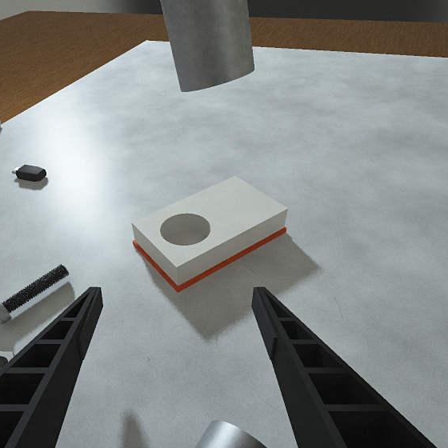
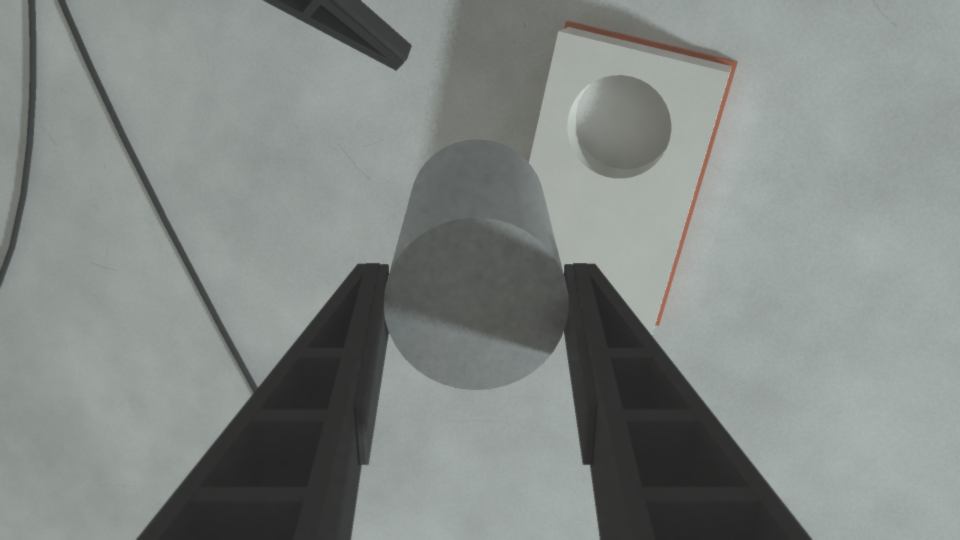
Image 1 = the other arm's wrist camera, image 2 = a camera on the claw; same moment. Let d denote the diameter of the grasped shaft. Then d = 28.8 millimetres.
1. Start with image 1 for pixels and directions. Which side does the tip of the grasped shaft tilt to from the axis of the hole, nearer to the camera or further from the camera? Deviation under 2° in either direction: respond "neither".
nearer

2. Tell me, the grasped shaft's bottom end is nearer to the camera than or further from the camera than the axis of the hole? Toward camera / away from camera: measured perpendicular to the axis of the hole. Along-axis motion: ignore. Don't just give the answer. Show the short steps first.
Image 1: tip at (216,80), hole at (185,228)
Image 2: tip at (477,205), hole at (618,127)
Let g be the gap along the axis, d the offset away from image 1's camera, and s the offset to the right in image 1
s ≈ 15.9 mm
In image 1 it looks 55.8 mm out along the axis: 0.78 g + 0.62 d - 0.03 s = 55.8
In image 2 it looks -12.4 mm across the axis (right is positive): 0.98 d - 0.18 s = -12.4
Solving: g = 79.9 mm, d = -9.7 mm
Final answer: nearer
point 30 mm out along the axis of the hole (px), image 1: (182,182)
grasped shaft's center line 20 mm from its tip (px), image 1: (206,16)
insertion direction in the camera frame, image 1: [0.06, 0.66, 0.75]
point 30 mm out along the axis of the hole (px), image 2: (601,148)
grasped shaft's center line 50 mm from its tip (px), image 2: (476,287)
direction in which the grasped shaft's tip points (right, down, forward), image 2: [0.00, -0.33, 0.94]
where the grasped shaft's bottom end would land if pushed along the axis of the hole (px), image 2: (555,136)
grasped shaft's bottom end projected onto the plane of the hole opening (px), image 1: (213,238)

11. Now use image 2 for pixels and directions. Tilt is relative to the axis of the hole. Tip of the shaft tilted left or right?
Left

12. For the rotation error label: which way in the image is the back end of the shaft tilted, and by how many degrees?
Right, 16°
